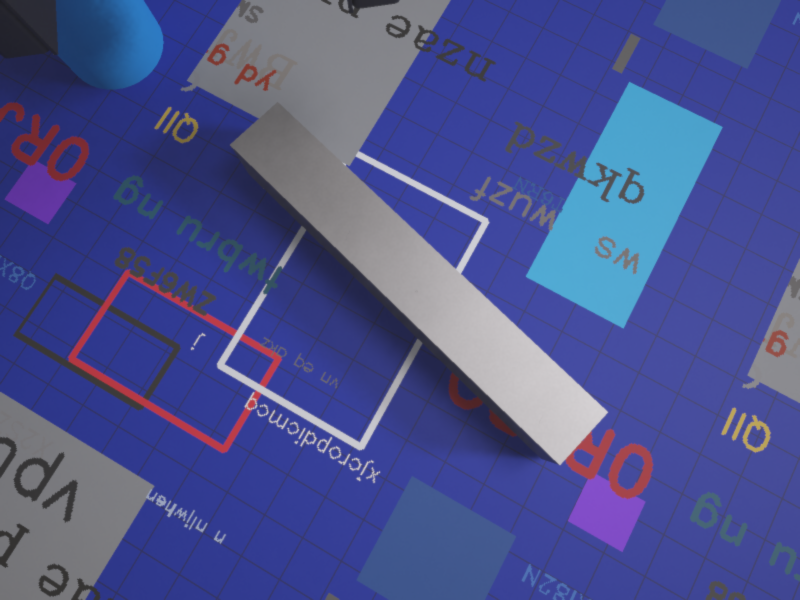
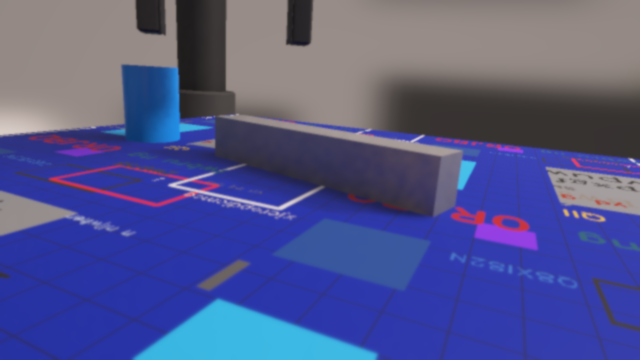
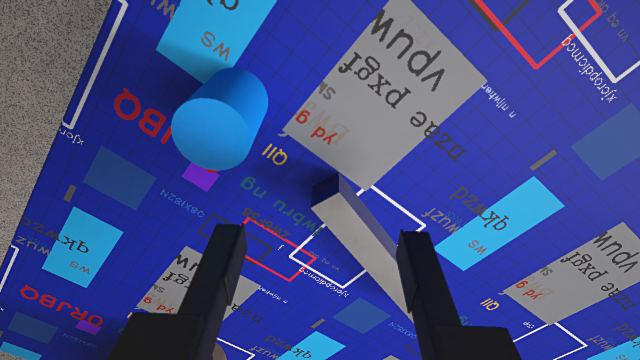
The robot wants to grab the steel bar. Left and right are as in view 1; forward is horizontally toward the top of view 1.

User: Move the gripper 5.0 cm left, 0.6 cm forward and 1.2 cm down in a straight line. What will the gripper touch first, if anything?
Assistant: Nothing
